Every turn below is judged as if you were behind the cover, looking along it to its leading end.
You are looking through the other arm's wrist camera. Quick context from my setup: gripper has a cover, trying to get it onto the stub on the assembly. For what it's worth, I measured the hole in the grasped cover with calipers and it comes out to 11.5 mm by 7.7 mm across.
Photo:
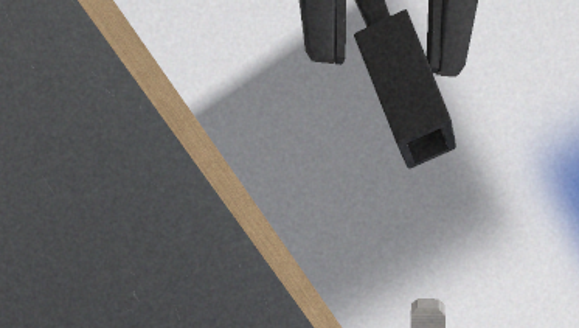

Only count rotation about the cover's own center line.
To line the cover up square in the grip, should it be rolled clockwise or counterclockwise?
counterclockwise
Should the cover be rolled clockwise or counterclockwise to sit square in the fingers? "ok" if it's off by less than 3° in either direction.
counterclockwise
